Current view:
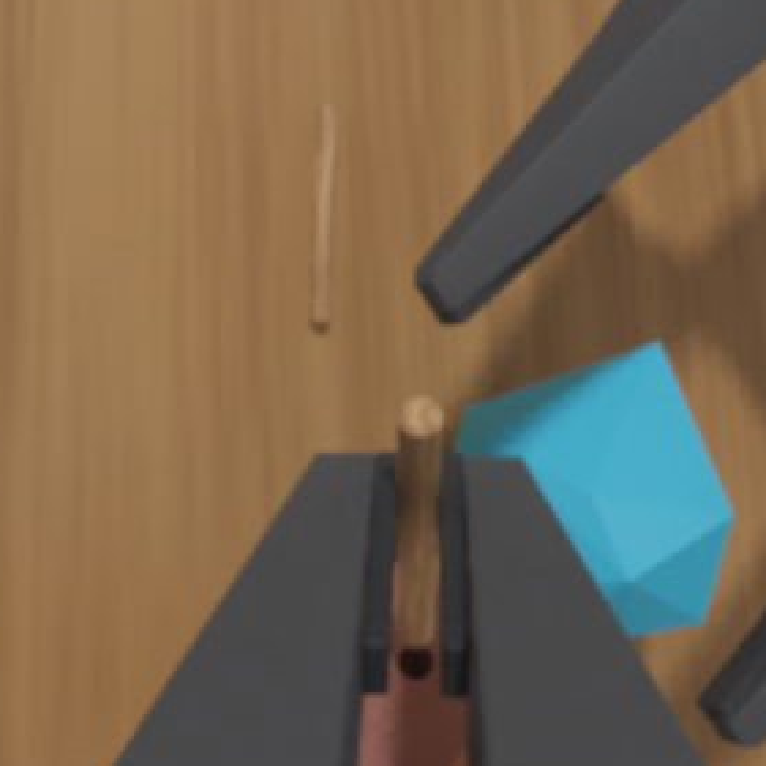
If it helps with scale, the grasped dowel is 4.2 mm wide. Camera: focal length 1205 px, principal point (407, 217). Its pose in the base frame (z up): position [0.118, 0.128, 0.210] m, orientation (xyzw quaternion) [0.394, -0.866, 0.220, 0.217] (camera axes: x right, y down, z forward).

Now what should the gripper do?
It's lined up and straight, so guide it straight in.
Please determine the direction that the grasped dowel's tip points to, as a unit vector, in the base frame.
[-0.68, 0.00, -0.74]
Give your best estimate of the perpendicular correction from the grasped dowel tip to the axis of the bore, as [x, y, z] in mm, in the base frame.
[-0.1, 0.1, 0.1]
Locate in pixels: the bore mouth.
(415, 661)
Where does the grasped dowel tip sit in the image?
(416, 632)
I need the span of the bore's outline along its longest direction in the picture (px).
37
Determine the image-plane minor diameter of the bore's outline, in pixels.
36
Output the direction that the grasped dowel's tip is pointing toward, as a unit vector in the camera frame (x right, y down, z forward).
[0.00, 0.68, 0.73]
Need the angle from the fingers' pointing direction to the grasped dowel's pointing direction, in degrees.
62
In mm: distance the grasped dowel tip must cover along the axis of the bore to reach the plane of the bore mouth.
8.0 mm
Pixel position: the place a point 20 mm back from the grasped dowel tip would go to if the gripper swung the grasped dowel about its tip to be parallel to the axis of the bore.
(417, 551)
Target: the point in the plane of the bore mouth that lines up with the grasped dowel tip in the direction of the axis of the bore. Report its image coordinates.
(415, 660)
